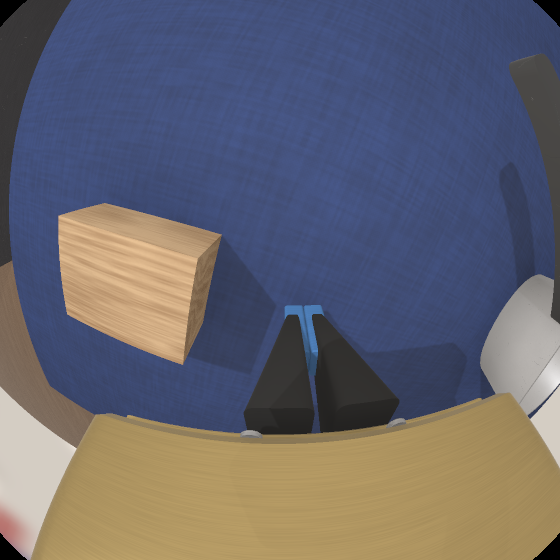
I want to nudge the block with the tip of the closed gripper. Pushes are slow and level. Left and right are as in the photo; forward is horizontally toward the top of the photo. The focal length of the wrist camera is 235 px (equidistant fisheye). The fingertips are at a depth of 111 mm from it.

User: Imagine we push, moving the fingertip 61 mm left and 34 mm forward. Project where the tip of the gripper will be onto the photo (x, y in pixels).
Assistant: [169, 249]

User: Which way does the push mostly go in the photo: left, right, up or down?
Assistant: left

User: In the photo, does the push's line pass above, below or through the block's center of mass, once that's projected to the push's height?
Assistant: Above it

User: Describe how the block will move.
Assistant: It slides, and turns counterclockwise by about 25° (seen from above).

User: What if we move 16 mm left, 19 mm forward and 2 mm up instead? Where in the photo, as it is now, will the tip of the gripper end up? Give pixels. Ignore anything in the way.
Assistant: [267, 281]
